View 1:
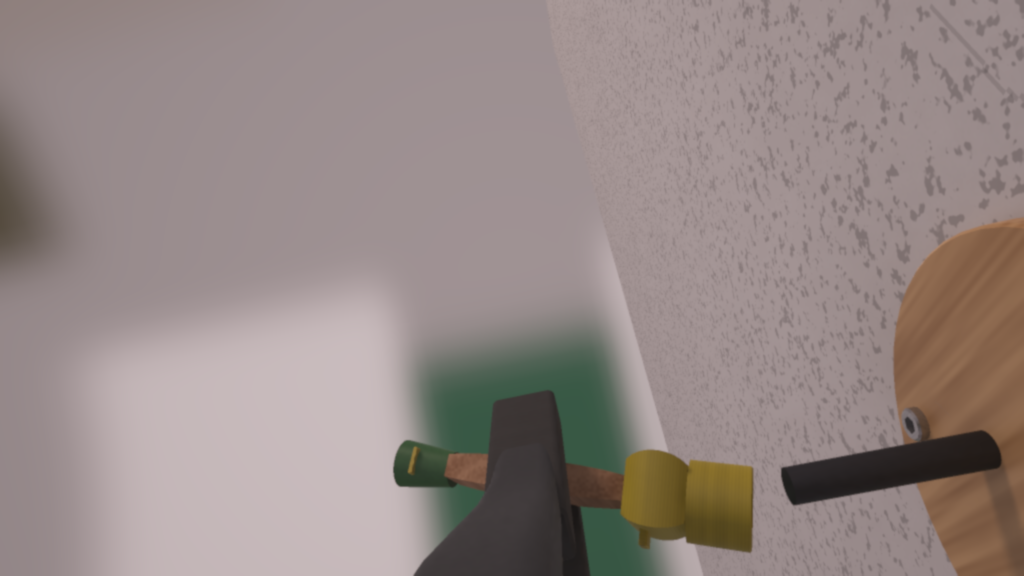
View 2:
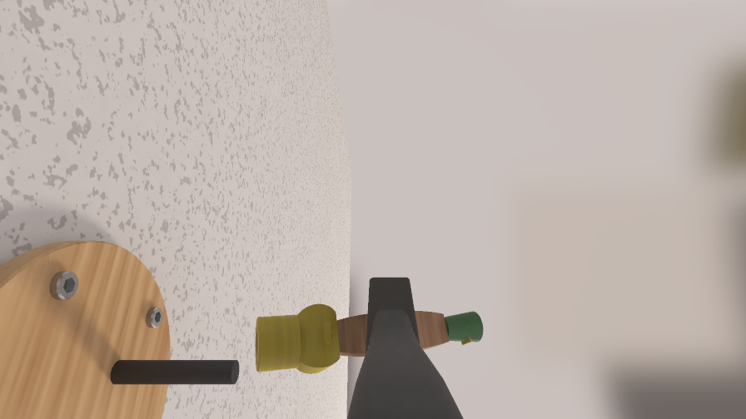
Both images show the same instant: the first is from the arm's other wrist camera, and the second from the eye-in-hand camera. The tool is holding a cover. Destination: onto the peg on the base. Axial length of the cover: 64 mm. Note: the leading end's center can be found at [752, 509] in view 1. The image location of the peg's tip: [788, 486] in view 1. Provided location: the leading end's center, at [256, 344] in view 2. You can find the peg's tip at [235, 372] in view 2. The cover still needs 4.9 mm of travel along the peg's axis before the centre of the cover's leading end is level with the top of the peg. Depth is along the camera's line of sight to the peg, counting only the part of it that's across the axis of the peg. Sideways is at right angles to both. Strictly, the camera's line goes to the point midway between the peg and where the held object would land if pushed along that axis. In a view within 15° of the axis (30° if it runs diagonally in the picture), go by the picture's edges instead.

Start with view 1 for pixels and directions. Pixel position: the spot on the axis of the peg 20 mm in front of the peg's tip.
[658, 510]

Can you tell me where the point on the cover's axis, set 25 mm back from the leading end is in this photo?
[600, 488]

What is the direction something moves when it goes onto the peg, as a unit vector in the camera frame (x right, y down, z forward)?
[0.97, -0.21, -0.08]

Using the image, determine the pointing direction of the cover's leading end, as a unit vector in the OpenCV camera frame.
[0.94, 0.02, -0.35]

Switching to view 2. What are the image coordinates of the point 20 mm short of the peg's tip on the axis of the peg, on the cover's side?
[315, 372]

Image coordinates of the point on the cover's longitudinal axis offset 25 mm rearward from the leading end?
[351, 336]

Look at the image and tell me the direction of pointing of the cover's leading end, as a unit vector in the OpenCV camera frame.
[-0.94, -0.03, -0.34]

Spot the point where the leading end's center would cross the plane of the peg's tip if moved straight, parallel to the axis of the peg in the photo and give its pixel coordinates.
[237, 344]

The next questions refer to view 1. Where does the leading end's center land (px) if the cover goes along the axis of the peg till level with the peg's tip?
[783, 503]

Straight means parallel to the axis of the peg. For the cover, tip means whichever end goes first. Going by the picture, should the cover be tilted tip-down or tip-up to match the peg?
tip-up

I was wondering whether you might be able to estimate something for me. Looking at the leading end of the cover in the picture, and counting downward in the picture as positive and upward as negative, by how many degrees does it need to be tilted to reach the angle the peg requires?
-17.8°

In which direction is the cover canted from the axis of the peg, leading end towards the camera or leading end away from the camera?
towards

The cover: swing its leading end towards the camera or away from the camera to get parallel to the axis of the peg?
away

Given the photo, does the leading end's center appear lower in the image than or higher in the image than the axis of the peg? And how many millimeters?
2 mm lower

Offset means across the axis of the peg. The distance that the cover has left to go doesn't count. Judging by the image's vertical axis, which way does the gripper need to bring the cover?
Up

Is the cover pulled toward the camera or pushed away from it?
pushed
